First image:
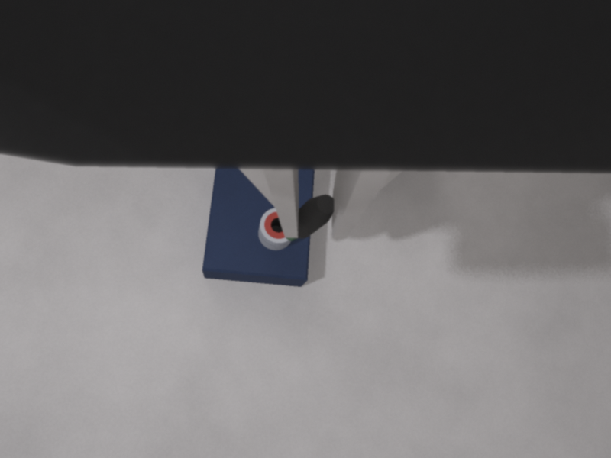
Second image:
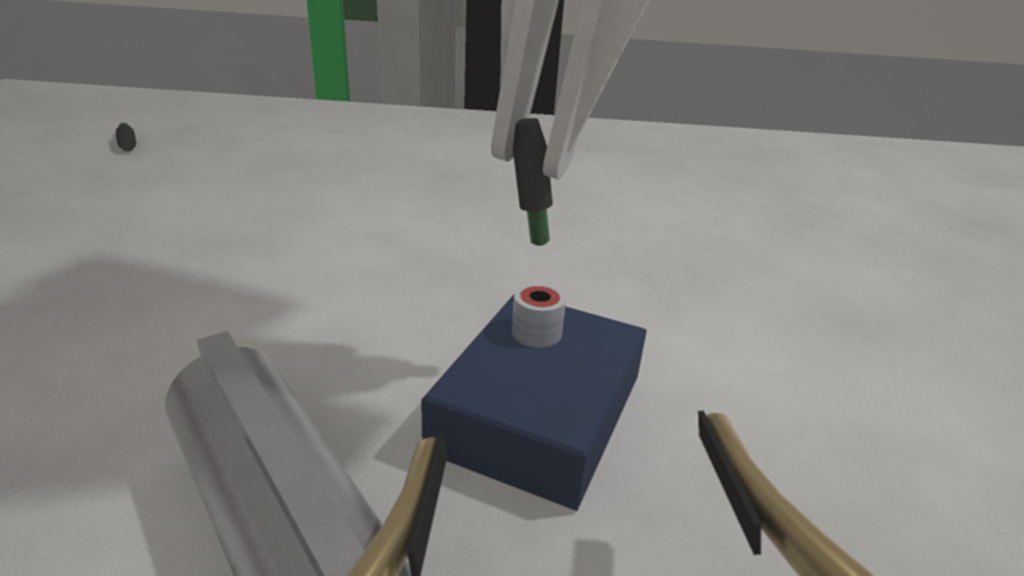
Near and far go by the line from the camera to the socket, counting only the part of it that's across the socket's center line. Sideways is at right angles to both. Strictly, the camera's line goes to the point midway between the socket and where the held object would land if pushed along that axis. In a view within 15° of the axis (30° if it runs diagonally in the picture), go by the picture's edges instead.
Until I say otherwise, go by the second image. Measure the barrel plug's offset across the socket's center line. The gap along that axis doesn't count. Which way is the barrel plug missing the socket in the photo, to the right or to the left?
It's missing it to the left.
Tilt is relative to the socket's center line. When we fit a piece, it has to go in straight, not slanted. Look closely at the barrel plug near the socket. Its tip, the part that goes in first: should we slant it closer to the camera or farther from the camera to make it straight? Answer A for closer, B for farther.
B
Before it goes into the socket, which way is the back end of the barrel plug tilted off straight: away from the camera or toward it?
The back end is tilted 3° away from the camera.
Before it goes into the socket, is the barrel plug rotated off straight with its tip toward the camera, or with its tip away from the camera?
It's rotated with its tip toward the camera.
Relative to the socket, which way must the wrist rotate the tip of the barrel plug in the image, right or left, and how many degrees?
Left, 10 degrees
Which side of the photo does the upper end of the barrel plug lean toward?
The left.
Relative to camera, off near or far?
Far
